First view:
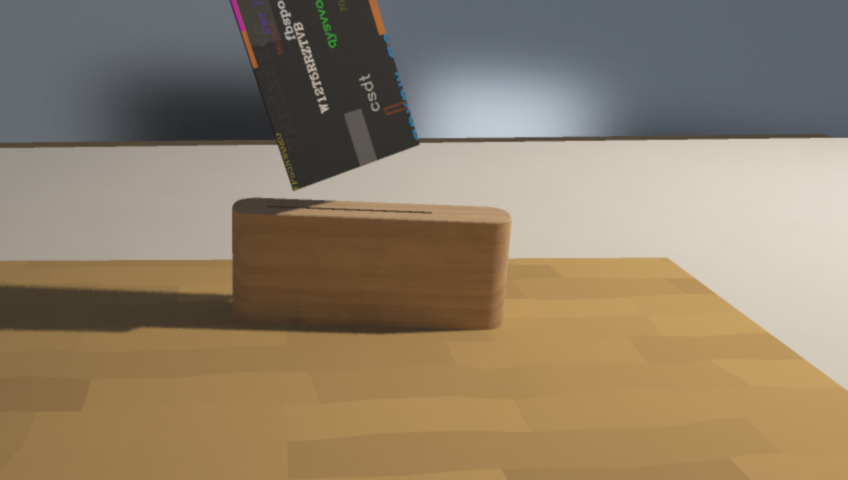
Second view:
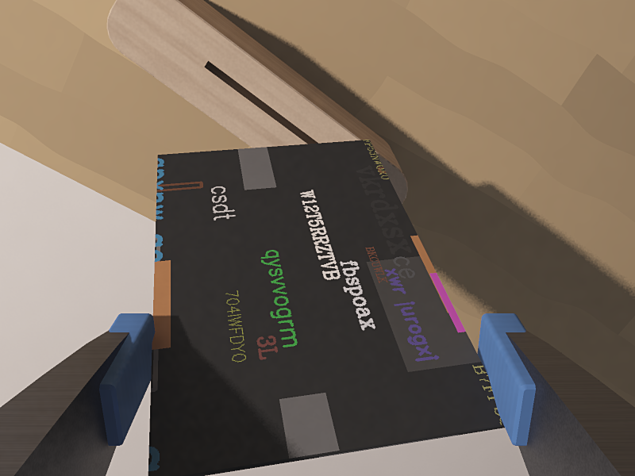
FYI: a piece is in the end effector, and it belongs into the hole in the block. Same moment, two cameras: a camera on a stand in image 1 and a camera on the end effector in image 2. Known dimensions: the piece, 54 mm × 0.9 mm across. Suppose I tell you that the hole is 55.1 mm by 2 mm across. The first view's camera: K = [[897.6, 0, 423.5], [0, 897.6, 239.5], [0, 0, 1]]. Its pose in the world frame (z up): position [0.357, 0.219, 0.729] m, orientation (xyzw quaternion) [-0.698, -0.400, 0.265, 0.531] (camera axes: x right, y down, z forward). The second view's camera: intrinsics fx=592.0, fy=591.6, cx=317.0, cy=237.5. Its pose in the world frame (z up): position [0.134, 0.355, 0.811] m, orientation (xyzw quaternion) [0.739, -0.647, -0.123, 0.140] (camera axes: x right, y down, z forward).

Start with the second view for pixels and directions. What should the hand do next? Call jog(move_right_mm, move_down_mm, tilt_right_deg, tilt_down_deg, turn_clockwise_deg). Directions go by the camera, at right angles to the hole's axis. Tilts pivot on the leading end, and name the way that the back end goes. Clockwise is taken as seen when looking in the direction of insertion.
jog(5.5, -2.9, -11, -18, 37)
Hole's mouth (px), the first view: [350, 209]
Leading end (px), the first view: [359, 166]
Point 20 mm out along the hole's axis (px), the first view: [352, 150]
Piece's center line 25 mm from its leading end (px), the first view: [336, 94]
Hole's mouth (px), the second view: [290, 126]
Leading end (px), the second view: [266, 148]
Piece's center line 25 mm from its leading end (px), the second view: [280, 205]
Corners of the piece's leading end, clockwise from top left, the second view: [163, 153], [364, 139], [364, 142], [164, 157]
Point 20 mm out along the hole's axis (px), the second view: [287, 142]
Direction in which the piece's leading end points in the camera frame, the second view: [-0.19, -0.63, 0.75]
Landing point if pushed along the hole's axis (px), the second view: [270, 137]
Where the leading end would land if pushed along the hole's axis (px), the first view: [358, 205]
